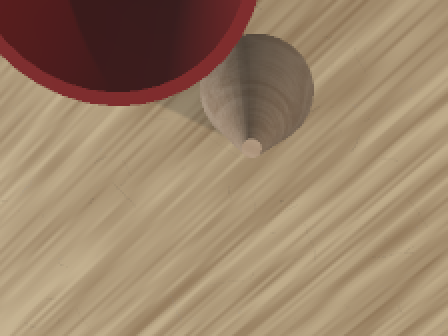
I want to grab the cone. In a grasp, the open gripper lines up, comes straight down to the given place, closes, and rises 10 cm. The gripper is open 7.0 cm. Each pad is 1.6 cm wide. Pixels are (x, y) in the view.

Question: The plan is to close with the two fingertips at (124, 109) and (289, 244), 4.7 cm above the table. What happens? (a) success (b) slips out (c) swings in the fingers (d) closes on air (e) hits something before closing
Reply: d
